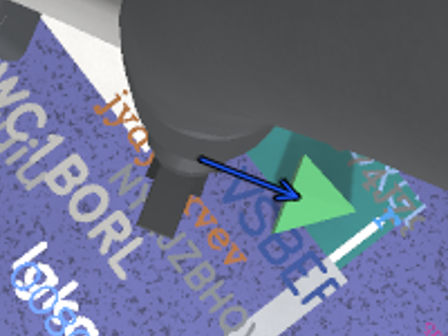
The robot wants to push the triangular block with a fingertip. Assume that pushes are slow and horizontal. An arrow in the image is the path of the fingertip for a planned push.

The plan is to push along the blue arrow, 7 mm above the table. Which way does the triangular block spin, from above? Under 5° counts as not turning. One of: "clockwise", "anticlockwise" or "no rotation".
no rotation

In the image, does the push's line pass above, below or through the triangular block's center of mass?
Through it

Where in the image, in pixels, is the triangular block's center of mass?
[309, 200]

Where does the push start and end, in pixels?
From [201, 159] to [296, 196]
